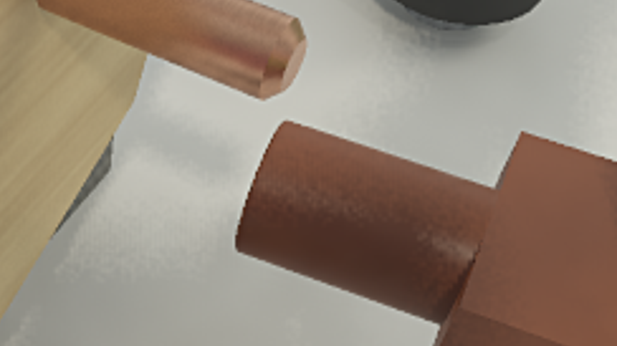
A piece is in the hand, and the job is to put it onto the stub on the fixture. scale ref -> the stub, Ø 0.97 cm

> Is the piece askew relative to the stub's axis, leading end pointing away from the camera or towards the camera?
towards
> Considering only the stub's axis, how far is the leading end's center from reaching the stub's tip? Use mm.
4 mm
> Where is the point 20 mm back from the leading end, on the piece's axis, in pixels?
[442, 249]
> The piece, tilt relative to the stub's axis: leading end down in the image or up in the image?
down
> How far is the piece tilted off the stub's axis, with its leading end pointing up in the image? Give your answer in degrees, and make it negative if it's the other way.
-4
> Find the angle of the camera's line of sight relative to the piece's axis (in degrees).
83
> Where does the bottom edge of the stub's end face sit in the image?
[282, 91]
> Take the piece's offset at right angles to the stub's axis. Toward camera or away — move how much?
9 mm away from the camera.
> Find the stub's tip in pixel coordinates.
[294, 65]
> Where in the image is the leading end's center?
[259, 185]
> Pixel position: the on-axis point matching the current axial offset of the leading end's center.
[328, 79]
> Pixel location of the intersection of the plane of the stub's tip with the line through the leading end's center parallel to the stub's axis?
[225, 170]
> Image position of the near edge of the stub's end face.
[288, 62]
